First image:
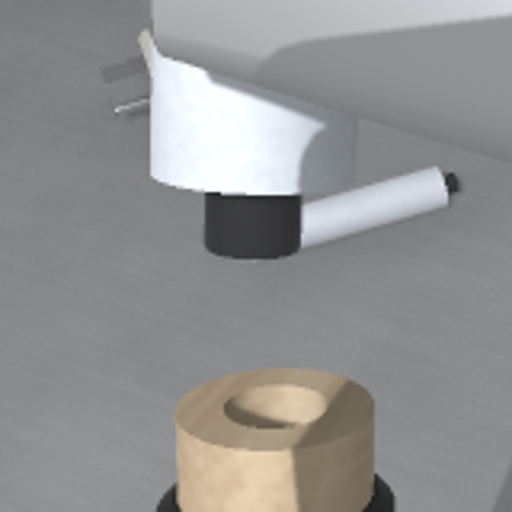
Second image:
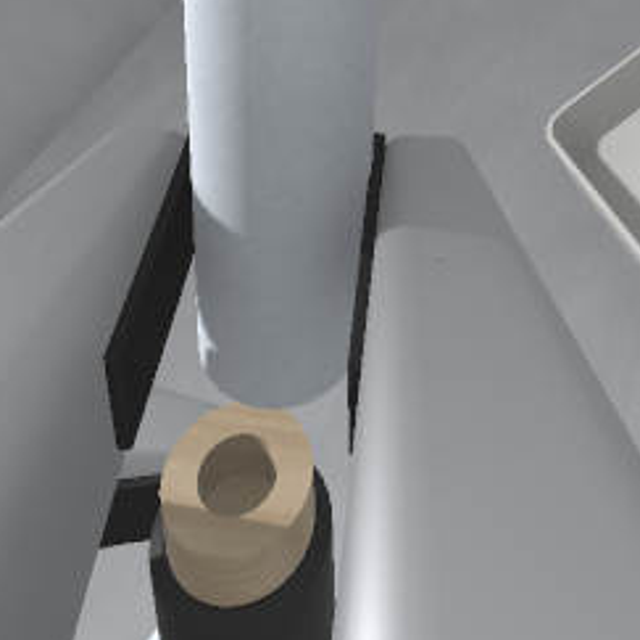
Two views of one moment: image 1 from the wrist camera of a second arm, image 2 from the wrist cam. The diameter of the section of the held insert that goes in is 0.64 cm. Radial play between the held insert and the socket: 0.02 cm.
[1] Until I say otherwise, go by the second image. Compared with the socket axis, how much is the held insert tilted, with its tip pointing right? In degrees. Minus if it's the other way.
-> -2.4

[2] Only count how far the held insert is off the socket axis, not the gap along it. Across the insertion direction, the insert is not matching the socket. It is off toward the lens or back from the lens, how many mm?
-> Back from the lens, 1.2 mm.

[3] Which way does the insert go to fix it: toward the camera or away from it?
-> Toward the camera, 1.2 mm.

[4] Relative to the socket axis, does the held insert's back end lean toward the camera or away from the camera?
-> Toward

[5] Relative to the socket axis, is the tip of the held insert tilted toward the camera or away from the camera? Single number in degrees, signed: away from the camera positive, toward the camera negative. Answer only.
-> 2.5
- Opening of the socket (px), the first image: (275, 406)
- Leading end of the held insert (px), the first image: (252, 248)
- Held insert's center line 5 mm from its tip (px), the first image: (254, 174)
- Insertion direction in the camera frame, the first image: [-0.02, 0.97, 0.23]
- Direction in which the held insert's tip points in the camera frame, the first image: [-0.06, 0.98, 0.18]
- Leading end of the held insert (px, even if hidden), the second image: (281, 369)
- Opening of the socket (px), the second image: (237, 473)
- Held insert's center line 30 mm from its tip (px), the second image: (283, 81)
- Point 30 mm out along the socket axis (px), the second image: (213, 197)
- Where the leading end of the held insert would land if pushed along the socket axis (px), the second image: (286, 447)
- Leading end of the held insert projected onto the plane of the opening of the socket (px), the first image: (255, 381)

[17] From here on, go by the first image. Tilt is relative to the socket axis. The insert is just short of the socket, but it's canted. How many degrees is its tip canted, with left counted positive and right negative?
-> +2.4°

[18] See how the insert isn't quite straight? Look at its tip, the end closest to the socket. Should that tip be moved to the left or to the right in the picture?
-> Right
